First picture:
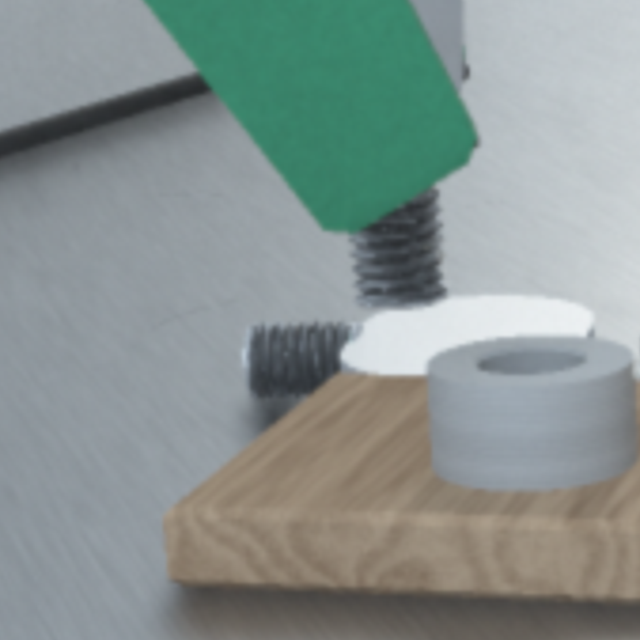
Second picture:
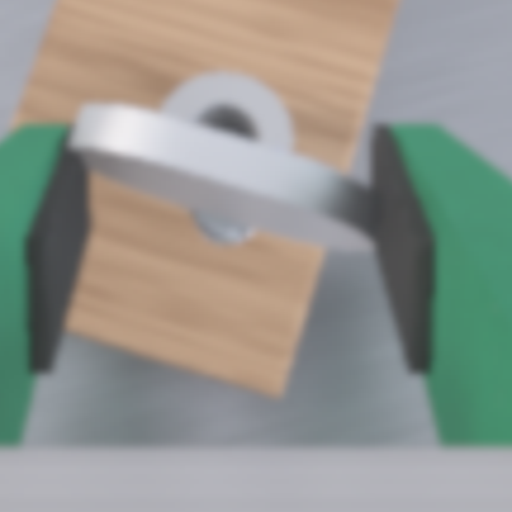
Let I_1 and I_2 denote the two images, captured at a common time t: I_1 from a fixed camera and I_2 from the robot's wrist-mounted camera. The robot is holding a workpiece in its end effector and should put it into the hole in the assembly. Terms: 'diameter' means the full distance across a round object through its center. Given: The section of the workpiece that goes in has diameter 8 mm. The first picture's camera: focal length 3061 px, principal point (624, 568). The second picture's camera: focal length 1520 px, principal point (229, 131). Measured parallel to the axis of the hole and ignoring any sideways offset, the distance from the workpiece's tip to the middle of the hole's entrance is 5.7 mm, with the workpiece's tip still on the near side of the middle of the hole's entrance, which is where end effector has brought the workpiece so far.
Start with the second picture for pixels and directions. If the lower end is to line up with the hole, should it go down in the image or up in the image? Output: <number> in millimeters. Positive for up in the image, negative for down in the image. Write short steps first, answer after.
Lower end at (225, 212), hole at (223, 139)
Gap along the axis ≈ 5.7 mm
Pushed straight in, it lands at (225, 221)
Its miss has a component of 81.7 px down in the image
Scale that way ≈ 7.94 px/mm
Offset = 81.7 / 7.94 = 10.3 mm
Answer: 10.3
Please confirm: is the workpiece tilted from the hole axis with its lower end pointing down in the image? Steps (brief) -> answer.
Lower end at (225, 212)
30 mm back along its center line: (226, 165)
If it were straight, that would be at (225, 156)
The difference has a component of 9.0 px down in the image
At about 9.8 px/mm, that's 9.0 / 9.8 = 0.9 mm
Its top leans asin(0.9 / 30) = 2° that way, so its lower end points up in the image
Answer: no
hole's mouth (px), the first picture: (530, 359)
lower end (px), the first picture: (402, 300)
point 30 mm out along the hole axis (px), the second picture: (221, 72)
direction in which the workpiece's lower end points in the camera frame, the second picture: [0.00, 0.21, 0.98]
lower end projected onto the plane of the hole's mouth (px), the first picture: (406, 367)
